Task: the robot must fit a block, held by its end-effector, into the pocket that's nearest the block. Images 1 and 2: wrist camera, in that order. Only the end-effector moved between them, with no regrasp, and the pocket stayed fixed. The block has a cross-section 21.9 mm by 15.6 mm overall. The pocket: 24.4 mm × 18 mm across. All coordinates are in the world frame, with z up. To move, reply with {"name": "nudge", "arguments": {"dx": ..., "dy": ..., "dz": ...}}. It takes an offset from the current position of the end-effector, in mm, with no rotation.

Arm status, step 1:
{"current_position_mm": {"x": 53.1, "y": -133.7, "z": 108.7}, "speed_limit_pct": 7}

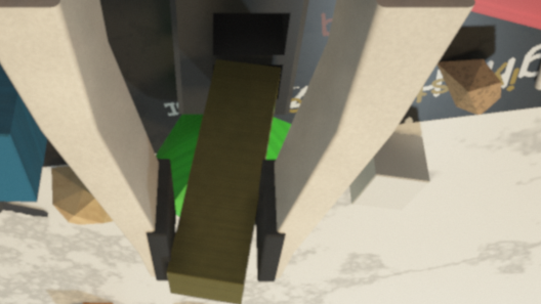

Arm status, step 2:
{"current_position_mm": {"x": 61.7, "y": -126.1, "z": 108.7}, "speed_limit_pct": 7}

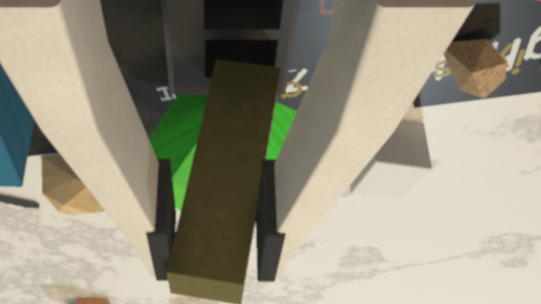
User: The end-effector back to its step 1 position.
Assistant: {"name": "nudge", "arguments": {"dx": -8.6, "dy": -7.6, "dz": 0.0}}
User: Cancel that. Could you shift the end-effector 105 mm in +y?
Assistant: {"name": "nudge", "arguments": {"dx": 0.0, "dy": 105.0, "dz": 0.0}}
